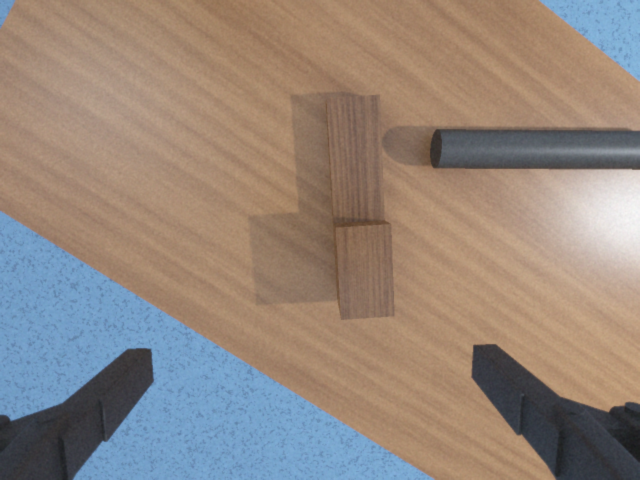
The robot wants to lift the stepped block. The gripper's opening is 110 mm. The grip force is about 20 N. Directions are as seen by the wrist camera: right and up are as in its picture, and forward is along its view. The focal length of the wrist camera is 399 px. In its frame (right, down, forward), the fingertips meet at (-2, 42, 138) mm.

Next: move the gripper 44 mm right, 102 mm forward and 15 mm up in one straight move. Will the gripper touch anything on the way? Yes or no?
No

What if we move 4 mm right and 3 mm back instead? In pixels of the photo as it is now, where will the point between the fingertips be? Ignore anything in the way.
(324, 365)

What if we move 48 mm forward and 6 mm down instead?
(315, 344)

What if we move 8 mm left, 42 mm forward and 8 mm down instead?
(298, 350)
